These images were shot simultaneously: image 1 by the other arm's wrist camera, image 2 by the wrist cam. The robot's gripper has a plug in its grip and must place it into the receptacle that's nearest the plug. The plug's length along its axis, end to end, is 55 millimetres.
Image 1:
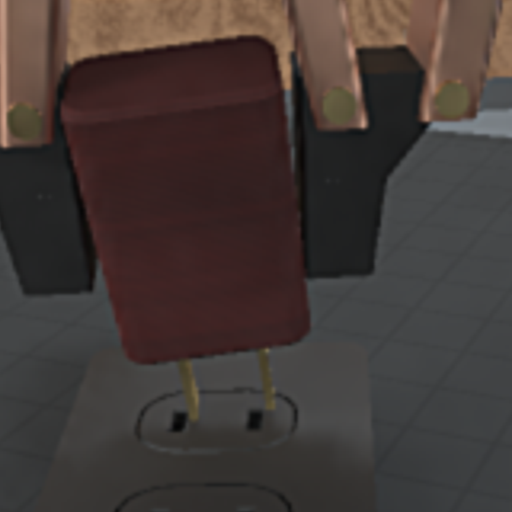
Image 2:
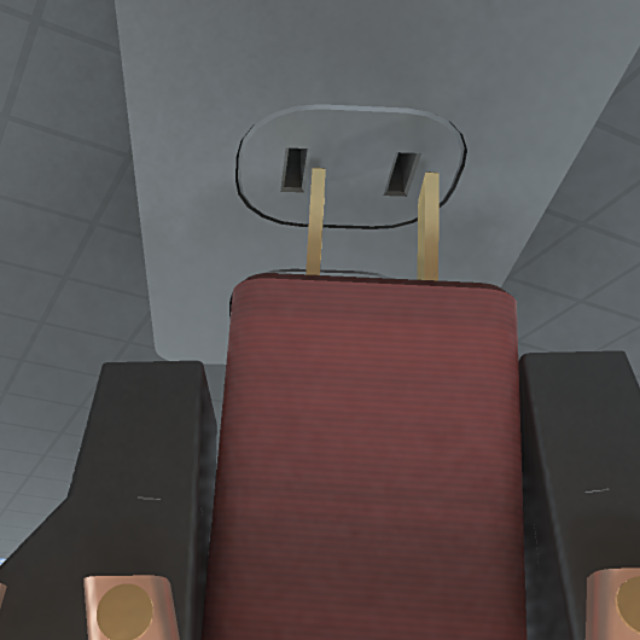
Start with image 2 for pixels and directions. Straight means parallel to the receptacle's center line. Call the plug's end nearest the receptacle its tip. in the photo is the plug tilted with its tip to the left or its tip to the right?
right

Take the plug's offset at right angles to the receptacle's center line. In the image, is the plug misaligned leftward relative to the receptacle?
No

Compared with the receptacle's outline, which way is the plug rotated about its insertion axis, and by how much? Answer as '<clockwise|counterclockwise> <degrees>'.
counterclockwise 6

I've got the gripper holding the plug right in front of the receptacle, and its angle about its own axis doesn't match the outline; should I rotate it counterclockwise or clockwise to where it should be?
Rotate it 6° clockwise.

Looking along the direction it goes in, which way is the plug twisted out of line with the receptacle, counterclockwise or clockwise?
It's twisted 6° counterclockwise out of line.

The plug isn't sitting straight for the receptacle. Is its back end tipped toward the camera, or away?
Away

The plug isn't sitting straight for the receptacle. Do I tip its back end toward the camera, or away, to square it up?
Toward
